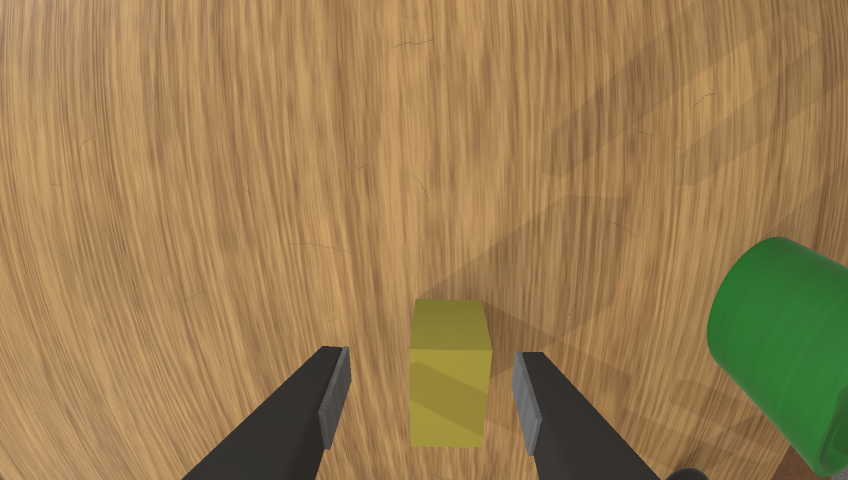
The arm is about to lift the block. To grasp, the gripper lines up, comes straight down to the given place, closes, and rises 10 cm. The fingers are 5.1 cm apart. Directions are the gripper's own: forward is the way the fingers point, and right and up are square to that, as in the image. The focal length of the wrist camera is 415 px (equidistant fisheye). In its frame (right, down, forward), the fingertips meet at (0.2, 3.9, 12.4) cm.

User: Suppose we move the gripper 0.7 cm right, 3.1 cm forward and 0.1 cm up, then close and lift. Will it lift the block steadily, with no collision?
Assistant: Yes.
